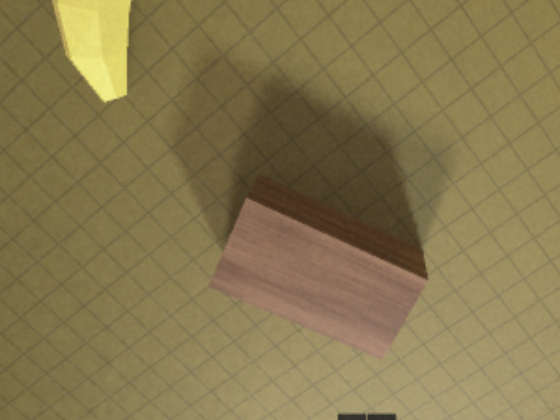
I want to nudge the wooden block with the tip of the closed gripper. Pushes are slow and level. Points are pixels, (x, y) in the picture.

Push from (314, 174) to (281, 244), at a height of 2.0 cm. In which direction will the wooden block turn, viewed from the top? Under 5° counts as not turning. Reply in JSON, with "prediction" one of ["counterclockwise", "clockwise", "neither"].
{"prediction": "counterclockwise"}
